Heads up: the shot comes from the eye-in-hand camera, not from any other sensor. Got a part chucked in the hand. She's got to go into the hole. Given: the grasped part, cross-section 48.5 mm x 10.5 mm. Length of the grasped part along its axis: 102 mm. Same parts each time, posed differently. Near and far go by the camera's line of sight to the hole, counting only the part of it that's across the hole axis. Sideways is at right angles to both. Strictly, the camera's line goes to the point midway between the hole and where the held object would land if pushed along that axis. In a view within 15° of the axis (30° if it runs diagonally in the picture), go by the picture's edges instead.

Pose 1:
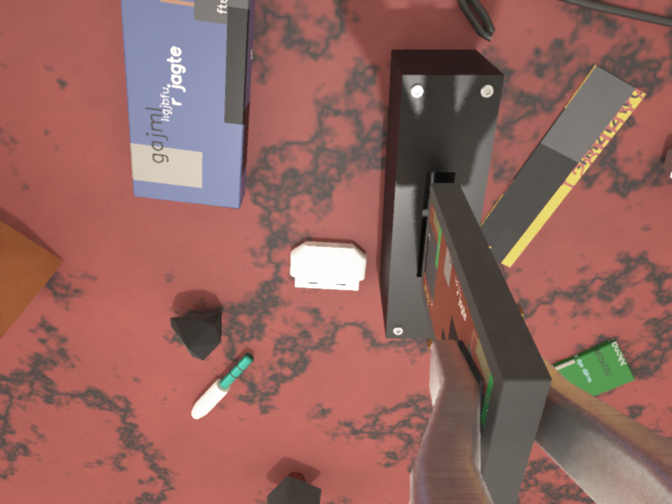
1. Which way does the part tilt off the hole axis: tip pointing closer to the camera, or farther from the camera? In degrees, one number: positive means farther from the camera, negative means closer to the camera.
0
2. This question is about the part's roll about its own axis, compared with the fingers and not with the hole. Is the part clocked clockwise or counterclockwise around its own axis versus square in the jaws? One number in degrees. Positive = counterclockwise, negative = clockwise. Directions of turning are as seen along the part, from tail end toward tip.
0
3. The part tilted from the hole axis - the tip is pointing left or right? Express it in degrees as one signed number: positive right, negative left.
0
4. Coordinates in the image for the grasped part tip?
[438, 238]
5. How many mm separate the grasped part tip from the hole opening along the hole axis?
9 mm

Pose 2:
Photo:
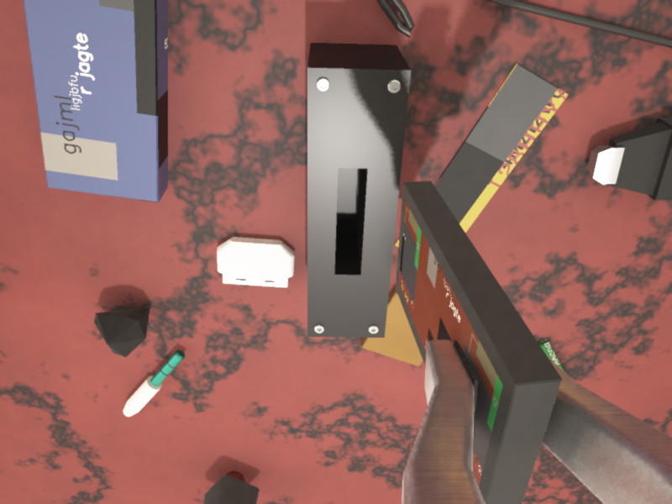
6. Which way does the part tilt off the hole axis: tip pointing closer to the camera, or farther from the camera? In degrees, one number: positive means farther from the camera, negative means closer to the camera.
-2
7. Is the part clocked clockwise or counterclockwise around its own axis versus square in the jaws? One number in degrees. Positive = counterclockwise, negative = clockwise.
0
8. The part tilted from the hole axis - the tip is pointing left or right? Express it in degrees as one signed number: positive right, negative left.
-6
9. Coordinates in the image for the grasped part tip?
[411, 236]
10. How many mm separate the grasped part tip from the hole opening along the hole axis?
8 mm

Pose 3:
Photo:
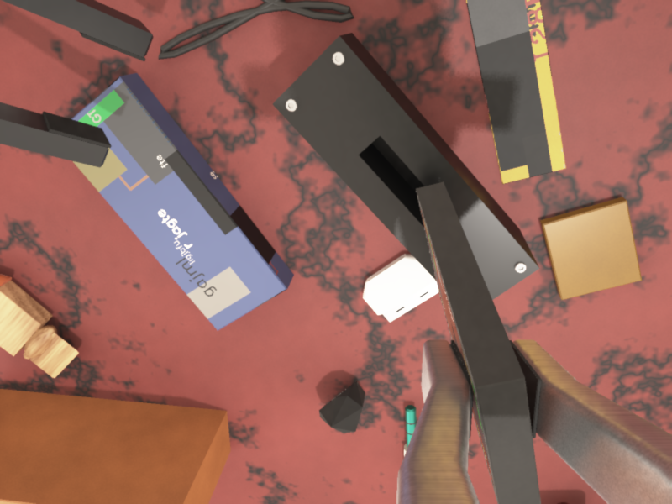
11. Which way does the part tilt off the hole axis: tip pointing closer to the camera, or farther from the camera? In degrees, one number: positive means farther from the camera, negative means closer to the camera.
-9
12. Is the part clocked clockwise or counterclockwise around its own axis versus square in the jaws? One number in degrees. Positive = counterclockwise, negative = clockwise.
+16
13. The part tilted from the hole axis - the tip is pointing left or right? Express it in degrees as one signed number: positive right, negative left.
-6
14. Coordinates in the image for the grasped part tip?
[440, 238]
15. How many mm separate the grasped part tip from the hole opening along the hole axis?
7 mm

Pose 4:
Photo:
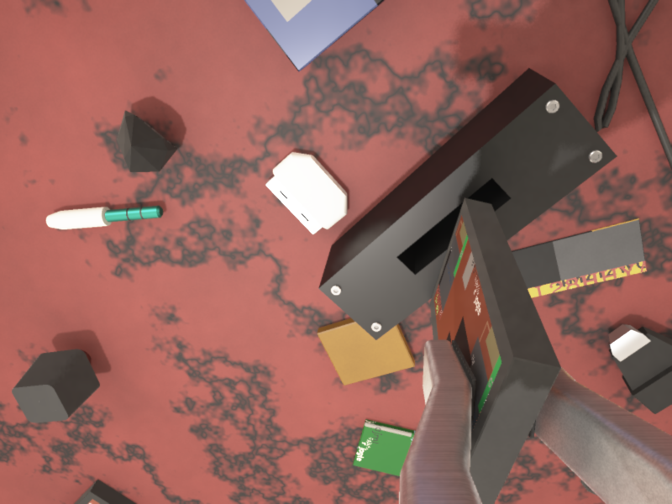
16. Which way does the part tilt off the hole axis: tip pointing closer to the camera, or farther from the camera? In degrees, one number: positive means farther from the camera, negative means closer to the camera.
0
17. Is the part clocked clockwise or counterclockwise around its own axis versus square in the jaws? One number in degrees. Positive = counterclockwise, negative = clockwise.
-11
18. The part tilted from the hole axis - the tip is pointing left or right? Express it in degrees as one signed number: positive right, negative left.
0
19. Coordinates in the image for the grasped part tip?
[459, 255]
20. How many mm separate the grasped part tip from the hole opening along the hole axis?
1 mm

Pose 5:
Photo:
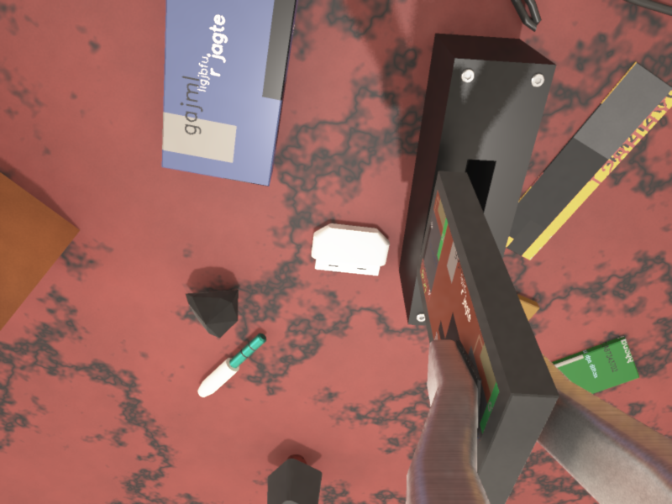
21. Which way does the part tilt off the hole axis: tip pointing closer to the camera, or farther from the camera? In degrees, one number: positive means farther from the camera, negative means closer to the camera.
-3
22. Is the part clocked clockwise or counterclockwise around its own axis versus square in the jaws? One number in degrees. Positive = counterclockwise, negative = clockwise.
-4
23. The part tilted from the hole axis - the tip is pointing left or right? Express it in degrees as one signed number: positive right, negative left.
+1
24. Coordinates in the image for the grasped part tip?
[439, 226]
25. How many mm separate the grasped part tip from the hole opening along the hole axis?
11 mm

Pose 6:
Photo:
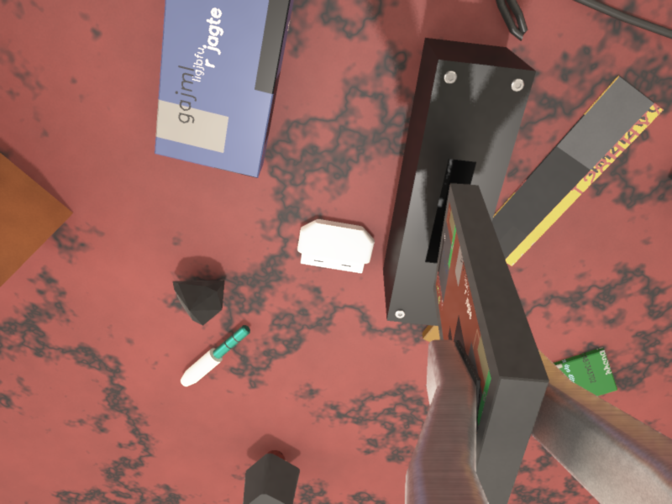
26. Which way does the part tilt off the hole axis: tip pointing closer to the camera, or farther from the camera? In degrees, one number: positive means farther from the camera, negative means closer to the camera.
+1
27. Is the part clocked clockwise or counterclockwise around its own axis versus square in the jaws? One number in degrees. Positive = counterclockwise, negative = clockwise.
-2
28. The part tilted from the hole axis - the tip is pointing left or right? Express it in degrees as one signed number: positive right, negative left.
+2
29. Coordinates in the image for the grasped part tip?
[454, 239]
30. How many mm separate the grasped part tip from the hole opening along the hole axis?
17 mm

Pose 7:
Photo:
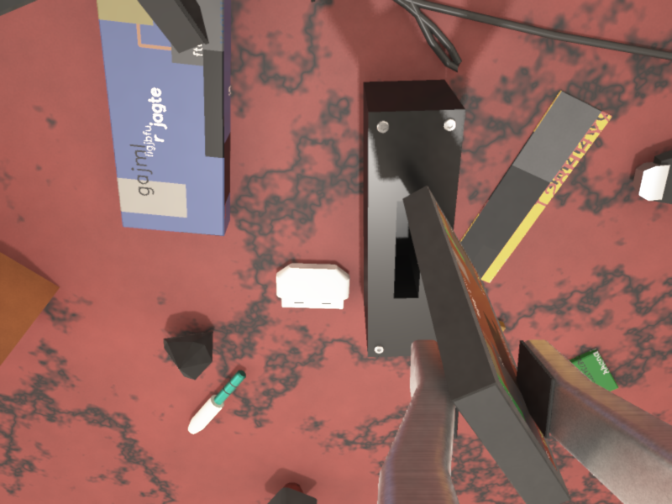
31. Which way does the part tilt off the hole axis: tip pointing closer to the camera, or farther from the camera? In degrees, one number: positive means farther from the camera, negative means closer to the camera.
0
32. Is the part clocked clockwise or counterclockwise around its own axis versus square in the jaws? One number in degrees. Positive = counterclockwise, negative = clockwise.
+32
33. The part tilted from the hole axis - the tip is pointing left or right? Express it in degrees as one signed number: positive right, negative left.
0
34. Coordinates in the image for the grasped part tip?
[442, 238]
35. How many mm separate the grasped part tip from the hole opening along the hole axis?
12 mm

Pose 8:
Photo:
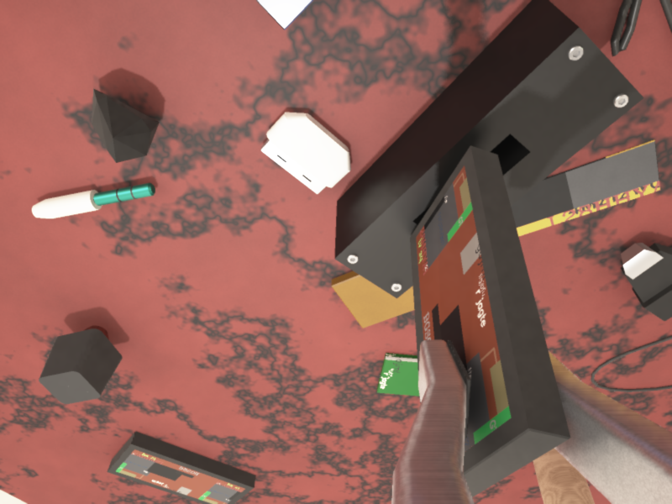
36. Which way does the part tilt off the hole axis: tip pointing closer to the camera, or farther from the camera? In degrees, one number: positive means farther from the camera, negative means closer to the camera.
-7
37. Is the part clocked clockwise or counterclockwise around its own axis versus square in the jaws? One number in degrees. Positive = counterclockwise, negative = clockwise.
-19
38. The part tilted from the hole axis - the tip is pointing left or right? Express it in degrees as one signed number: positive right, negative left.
+5
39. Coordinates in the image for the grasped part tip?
[450, 198]
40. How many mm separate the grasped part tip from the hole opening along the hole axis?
5 mm
